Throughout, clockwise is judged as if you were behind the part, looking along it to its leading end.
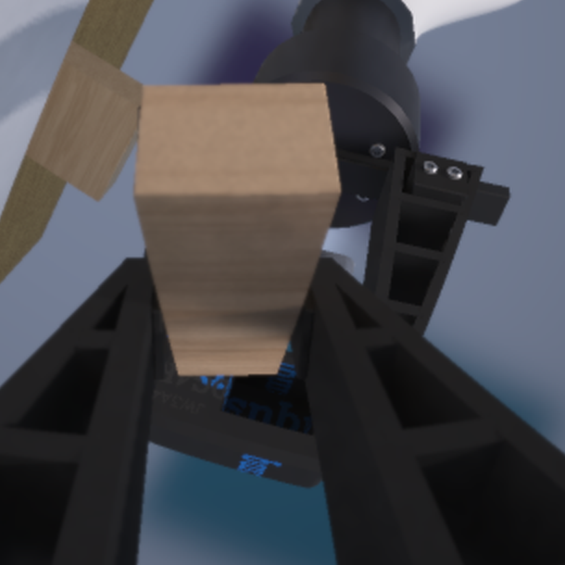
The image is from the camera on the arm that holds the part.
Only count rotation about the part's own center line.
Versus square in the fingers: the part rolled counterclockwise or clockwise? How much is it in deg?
0 degrees
